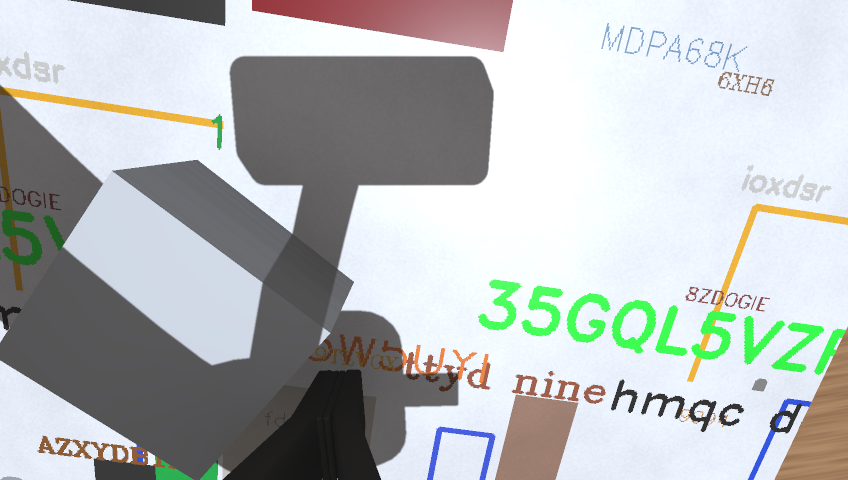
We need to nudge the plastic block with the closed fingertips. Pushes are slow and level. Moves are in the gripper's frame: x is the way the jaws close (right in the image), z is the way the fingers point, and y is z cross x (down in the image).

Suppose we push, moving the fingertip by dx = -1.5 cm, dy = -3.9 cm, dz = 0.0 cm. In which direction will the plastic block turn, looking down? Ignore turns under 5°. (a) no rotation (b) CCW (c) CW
b

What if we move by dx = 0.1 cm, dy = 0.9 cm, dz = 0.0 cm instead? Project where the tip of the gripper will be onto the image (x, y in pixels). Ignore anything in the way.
[348, 424]
